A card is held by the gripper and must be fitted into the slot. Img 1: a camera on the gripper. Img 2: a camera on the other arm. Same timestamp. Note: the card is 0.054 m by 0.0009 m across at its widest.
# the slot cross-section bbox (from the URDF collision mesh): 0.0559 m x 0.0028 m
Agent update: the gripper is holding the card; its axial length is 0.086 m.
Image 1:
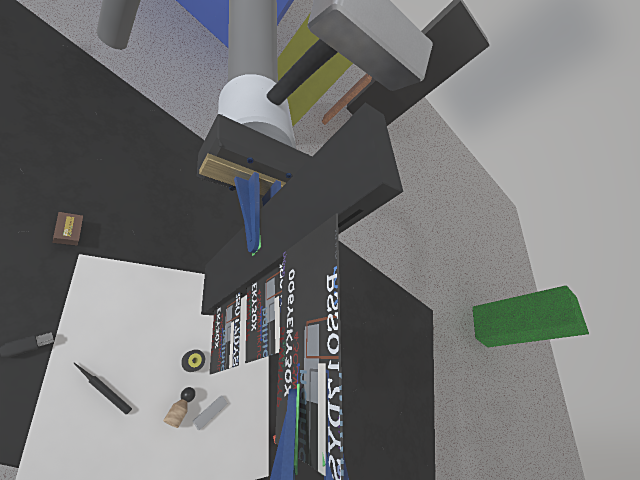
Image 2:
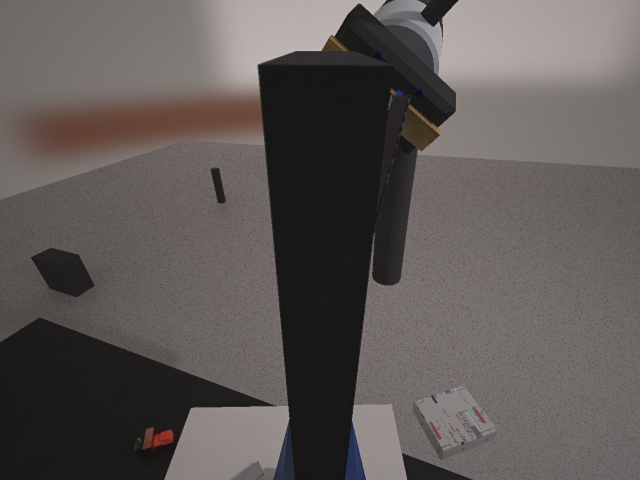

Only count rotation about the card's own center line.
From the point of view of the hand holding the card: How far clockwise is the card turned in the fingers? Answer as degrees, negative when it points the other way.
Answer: 26.3
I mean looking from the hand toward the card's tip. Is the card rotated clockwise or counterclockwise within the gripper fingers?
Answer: Clockwise
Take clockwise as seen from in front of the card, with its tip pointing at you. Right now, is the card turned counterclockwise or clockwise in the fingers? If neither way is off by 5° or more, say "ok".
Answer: Counterclockwise
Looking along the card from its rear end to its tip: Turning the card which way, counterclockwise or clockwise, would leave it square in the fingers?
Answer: Counterclockwise
